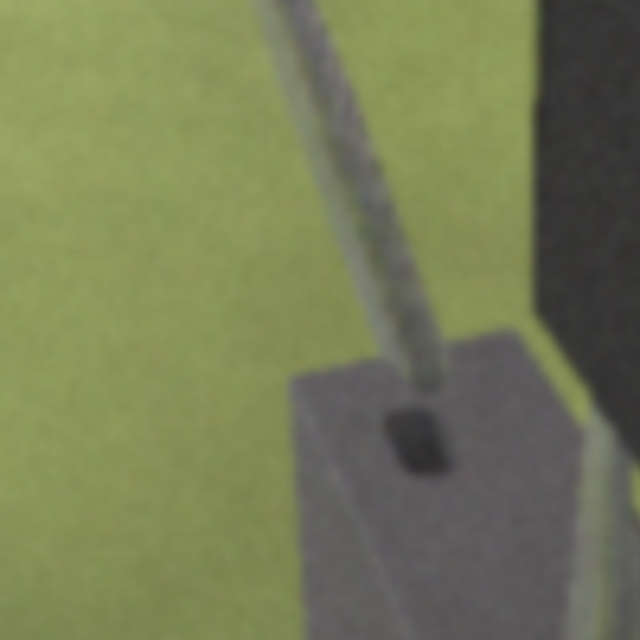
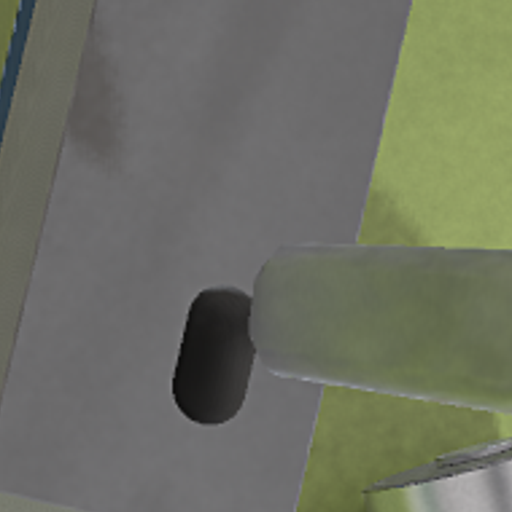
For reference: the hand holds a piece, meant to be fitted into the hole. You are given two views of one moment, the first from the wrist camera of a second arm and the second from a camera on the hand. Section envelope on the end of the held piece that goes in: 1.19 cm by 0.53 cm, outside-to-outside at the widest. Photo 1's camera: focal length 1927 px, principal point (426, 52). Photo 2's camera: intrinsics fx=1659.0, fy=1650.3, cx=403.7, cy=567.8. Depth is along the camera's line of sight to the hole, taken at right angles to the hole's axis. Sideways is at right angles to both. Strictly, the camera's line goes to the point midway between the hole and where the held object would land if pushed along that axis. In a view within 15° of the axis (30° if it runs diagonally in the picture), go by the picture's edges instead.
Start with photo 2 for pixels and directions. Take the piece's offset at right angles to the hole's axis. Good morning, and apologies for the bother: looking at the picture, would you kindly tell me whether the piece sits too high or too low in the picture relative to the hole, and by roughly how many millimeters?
Too high, by 2.4 mm

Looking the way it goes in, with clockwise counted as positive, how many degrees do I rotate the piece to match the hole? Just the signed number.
+9

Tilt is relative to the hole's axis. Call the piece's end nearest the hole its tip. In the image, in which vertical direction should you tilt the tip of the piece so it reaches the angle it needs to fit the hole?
Down

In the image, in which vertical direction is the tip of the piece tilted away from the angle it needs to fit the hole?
Up

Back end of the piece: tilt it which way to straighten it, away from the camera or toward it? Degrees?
Toward the camera, 8°

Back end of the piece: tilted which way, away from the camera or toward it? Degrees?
Away from the camera, 8°

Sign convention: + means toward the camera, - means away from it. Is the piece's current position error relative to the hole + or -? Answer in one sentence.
The error is -.

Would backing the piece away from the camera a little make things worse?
Yes

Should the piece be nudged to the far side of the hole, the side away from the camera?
No
